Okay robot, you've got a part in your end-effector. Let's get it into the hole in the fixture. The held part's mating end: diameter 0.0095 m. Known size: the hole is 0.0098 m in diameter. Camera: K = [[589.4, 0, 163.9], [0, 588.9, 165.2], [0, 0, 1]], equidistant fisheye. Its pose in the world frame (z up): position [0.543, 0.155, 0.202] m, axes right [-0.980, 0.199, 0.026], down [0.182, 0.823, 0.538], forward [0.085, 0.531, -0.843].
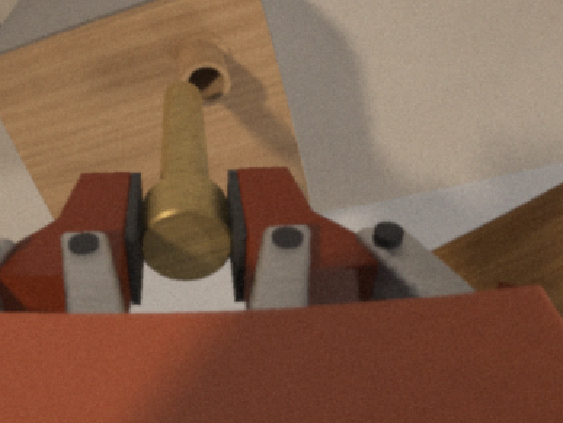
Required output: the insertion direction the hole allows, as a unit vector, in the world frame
[0.00, 0.00, -1.00]
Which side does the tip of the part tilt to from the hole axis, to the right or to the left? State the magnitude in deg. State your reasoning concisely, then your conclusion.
Tip at (182, 99)
50 mm back along its center line: (185, 217)
If it were straight, that would be at (197, 224)
The difference has a component of 10.3 px to the left
At about 5.71 px/mm, that's 10.3 / 5.71 = 1.8 mm
Its rear end leans asin(1.8 / 50) = 2° that way, so its tip points to the right
Answer: Right, 2°
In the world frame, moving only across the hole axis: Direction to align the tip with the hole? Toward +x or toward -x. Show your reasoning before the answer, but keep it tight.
Move to the right ≈ 6.5 mm, along [-1.00, 0.03, 0.00]
Move away from the viewer ≈ 2.8 mm, along [0.03, 1.00, 0.00]
x: 6.5 × -1.0 + 2.8 × 0.03 = -6.4 mm
Answer: -x
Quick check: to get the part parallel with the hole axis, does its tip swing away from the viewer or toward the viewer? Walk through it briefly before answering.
If it were straight, the part would be seen about 26° from end-on
It's seen about 24° from end-on
Its rear end leans 26 - 24 = 2° toward the viewer, so its tip points away from the viewer
Answer: Toward
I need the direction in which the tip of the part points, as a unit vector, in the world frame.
[-0.04, 0.04, -1.00]
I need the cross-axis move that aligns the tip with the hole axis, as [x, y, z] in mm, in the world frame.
[-6.4, 3.0, 0.0]
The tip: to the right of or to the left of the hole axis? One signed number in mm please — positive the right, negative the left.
-6.5
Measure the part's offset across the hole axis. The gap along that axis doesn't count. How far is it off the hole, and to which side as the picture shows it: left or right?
6.5 mm to the left
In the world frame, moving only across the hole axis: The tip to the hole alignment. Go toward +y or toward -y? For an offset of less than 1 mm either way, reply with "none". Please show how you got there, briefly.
Move to the right ≈ 6.5 mm, along [-1.00, 0.03, 0.00]
Move away from the viewer ≈ 2.8 mm, along [0.03, 1.00, 0.00]
y: 6.5 × 0.03 + 2.8 × 1.0 = 3.0 mm
Answer: +y
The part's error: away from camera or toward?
Toward the camera.
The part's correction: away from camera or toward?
Away from the camera.
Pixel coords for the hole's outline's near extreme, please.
(203, 68)
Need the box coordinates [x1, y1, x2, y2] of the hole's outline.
[187, 68, 223, 101]
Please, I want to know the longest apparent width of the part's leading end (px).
38 px
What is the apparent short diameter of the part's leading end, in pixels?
35 px
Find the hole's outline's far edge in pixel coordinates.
(208, 100)
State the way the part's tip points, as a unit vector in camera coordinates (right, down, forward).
[0.02, -0.51, 0.86]
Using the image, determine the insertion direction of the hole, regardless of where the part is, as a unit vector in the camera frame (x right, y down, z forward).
[-0.03, -0.54, 0.84]
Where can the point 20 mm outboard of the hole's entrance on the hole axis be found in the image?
(213, 119)
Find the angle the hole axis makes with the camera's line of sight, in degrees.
25°
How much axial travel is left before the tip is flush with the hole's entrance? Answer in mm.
12.1 mm
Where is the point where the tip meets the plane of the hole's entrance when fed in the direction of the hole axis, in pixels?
(180, 79)
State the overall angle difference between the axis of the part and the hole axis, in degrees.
3°
